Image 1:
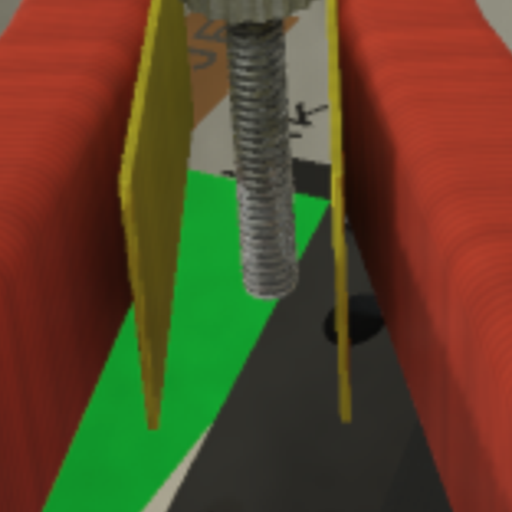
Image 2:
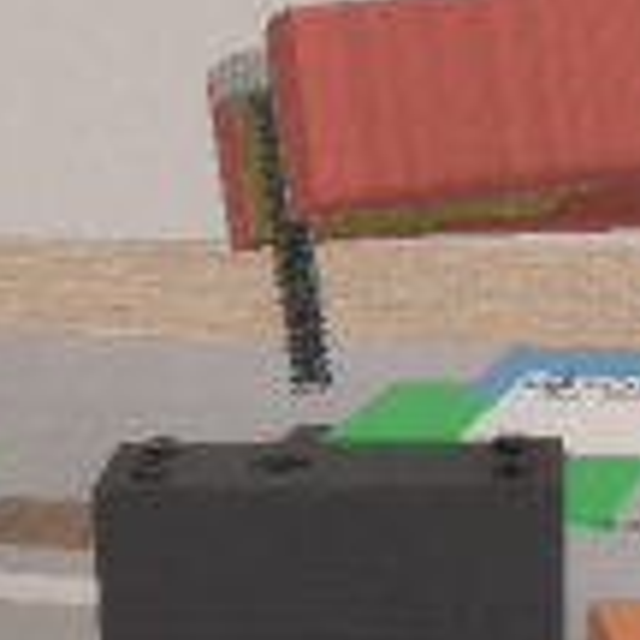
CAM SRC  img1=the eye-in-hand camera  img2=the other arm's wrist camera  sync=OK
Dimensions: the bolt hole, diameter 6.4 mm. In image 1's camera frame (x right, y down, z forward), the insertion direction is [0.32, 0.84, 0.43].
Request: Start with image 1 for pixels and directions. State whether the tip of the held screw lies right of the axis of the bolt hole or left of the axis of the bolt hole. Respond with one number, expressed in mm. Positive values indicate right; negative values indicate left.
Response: -5.6

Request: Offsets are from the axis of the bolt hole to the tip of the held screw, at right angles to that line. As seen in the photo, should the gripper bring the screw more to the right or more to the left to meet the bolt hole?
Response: It should bring it more to the right.

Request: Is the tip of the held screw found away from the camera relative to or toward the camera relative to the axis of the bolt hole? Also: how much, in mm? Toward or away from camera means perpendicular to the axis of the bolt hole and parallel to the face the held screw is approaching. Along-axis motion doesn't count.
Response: 0.6 mm toward

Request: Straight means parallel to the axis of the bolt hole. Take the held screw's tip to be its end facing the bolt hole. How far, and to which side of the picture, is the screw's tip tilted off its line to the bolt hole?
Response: 16.6° to the left

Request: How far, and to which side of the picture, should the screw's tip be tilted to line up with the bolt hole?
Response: 16.6° to the right

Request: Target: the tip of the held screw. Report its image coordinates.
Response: x=270, y=282

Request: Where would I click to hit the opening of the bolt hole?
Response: x=355, y=319

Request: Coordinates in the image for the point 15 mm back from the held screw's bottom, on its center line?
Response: x=261, y=144

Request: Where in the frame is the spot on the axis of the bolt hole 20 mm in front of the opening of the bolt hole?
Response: x=282, y=154

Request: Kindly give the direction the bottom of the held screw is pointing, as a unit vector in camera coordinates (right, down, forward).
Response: [0.03, 0.90, 0.44]

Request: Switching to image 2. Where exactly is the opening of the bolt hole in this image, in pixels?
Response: x=280, y=463

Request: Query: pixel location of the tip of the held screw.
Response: x=313, y=391

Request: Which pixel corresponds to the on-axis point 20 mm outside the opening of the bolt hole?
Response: x=274, y=274

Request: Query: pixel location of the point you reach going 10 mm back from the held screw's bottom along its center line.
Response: x=300, y=294

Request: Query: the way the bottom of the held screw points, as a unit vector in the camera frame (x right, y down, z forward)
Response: [0.14, 0.99, 0.00]

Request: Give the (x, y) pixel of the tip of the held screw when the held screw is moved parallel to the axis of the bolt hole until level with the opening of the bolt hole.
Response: x=315, y=472

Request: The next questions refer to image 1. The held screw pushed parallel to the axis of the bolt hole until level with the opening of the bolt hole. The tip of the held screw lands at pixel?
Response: x=302, y=350
